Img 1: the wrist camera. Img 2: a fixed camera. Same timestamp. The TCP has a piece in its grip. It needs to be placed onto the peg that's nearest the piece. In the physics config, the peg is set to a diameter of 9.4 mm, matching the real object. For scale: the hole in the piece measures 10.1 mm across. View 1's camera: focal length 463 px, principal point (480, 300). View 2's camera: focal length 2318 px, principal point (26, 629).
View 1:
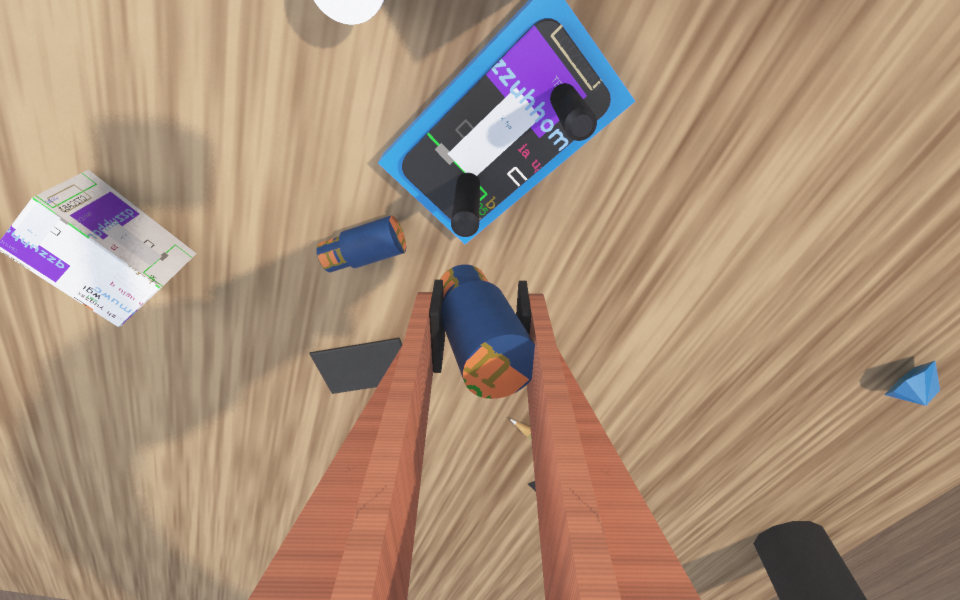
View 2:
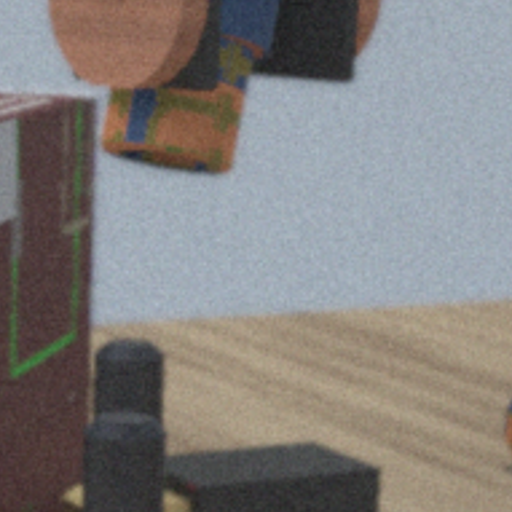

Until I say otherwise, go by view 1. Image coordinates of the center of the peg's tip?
(464, 226)
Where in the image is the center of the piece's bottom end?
(461, 286)
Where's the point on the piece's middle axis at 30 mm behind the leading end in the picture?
(493, 350)
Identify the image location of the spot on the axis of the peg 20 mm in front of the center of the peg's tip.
(462, 257)
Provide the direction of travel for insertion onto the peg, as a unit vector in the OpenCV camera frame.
[0.01, -0.58, 0.82]
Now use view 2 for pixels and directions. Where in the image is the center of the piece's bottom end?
(165, 160)
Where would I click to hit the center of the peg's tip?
(125, 417)
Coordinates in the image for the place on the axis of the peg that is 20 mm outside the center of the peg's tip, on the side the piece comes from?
(130, 237)
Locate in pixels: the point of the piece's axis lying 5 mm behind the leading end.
(173, 113)
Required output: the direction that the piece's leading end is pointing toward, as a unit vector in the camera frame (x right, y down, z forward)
[-0.18, 0.98, 0.06]
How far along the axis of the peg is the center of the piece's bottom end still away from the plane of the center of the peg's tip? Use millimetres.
29 mm
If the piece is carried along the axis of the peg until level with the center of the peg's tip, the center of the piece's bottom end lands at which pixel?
(156, 424)
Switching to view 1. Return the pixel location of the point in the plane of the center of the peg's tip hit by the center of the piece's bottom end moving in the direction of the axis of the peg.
(465, 239)
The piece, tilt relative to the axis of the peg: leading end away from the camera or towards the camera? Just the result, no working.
away
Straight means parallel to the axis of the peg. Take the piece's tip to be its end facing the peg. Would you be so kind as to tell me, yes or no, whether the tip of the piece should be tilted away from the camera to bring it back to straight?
No
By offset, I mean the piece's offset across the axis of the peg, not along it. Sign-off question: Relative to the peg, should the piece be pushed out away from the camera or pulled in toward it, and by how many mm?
In toward the camera, 5 mm
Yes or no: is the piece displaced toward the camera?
No
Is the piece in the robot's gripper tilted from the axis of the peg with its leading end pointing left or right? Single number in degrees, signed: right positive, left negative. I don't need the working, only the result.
-15.9
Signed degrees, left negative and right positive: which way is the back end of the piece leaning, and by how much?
+15.9°
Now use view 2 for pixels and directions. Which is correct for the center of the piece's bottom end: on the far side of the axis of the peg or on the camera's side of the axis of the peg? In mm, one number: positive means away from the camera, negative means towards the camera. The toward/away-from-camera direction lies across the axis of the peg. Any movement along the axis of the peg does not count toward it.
-3
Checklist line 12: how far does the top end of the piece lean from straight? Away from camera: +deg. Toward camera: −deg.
14.3°
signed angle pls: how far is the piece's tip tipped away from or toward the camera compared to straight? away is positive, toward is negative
-14.3°
